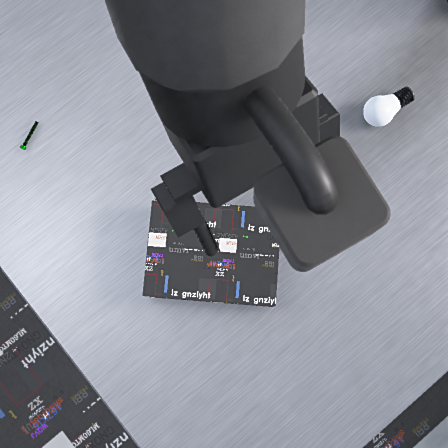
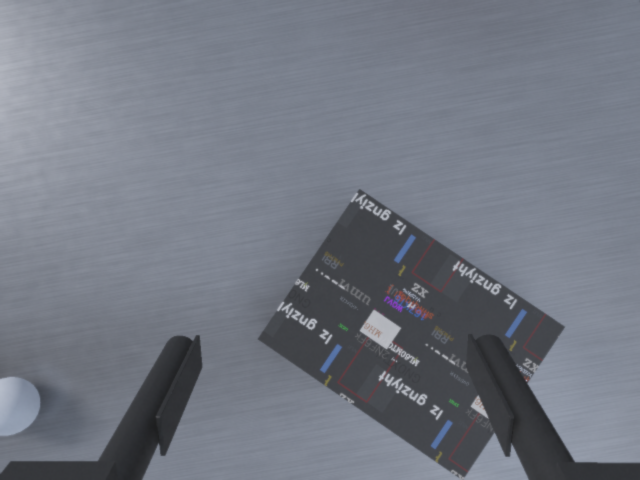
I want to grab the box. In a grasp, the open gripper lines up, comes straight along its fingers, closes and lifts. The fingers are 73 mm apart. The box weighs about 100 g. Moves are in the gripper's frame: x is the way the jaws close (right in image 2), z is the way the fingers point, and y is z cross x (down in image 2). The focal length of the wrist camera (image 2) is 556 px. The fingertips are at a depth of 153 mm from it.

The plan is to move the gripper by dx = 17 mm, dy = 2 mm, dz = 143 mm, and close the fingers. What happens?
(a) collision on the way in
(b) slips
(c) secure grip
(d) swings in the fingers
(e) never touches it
b

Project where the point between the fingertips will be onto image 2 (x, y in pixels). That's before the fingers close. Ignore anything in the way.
(364, 217)

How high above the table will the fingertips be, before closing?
19 mm
